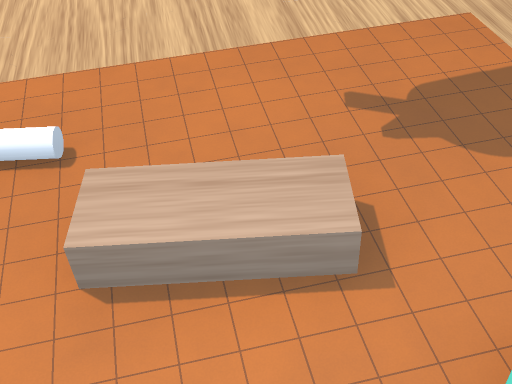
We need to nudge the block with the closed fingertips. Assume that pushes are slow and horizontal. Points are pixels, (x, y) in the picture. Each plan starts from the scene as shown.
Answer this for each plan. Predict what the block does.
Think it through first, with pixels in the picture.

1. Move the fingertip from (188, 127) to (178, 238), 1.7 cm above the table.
Center of mass: (216, 219)
Looking along the push, its line passes 1.4 cm right of the center of mass.
Pushing on the right turns it counterclockwise.
Answer: It slides, and turns counterclockwise by about 30° (seen from above).

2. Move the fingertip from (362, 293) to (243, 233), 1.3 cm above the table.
Center of mass: (216, 219)
Looking along the push, its line passes 0.1 cm left of the center of mass.
The fingertip meets that side 52° from head-on, so it slides along it, and the force ends up right of the center of mass.
That turns it counterclockwise.
Answer: It slides, and turns counterclockwise by about 20° (seen from above).
